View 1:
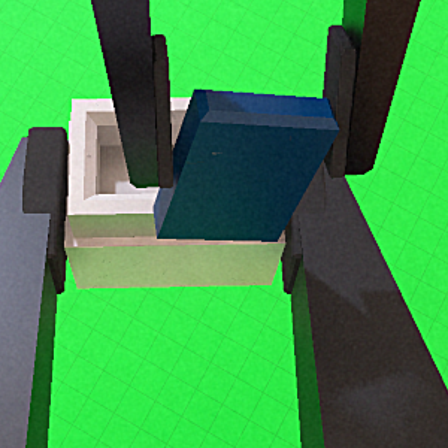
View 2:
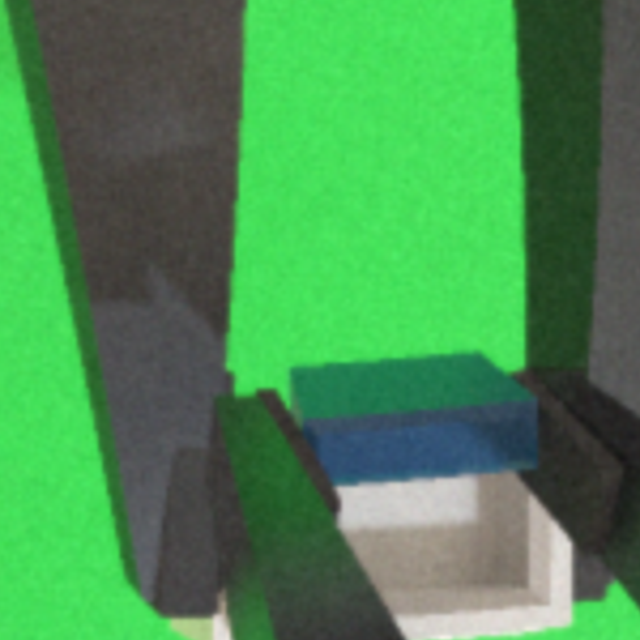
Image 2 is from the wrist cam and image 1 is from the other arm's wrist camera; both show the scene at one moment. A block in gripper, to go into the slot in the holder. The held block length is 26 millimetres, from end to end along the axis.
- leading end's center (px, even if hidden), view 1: [213, 228]
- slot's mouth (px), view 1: [174, 153]
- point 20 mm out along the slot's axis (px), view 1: [175, 85]
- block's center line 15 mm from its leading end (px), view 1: [243, 162]
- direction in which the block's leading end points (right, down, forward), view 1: [-0.22, 0.63, 0.74]
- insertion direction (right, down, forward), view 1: [0.00, 0.44, 0.90]
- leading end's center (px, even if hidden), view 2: [384, 385]
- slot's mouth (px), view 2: [421, 535]
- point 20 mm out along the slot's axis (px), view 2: [510, 543]
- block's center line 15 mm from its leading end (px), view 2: [404, 418]
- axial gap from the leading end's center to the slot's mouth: 0.39 cm
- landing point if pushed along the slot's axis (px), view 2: [370, 388]
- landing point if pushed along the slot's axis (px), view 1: [212, 238]
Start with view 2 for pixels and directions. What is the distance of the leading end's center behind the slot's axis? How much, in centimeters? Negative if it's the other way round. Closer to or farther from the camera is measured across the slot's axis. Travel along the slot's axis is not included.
-0.51
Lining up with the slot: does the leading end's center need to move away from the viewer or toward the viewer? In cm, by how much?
0.51 cm away
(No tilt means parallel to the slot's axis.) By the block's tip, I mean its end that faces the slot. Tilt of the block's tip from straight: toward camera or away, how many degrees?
Away, 13.4°
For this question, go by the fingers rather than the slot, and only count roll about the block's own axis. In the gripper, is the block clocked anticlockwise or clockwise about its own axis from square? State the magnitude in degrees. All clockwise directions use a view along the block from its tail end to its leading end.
3.2 deg anticlockwise
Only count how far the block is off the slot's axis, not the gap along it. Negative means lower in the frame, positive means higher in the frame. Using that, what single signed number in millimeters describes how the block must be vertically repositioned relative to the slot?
-14.1 mm
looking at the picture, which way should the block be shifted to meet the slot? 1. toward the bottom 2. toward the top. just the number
1
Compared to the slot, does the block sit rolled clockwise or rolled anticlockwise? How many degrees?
4.3 deg anticlockwise
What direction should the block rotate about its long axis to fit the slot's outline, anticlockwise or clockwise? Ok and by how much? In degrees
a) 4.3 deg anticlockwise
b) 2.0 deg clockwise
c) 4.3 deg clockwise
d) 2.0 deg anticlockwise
c
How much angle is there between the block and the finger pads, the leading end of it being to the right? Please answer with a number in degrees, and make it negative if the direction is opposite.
13.5
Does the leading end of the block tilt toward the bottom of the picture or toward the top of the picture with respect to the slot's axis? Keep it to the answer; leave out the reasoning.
up
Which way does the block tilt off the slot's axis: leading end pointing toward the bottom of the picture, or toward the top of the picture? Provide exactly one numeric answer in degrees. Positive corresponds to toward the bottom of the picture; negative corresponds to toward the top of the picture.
-13.5
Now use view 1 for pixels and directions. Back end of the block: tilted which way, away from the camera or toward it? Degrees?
Away from the camera, 15.1°
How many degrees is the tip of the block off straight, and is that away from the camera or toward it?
15.1°, toward the camera
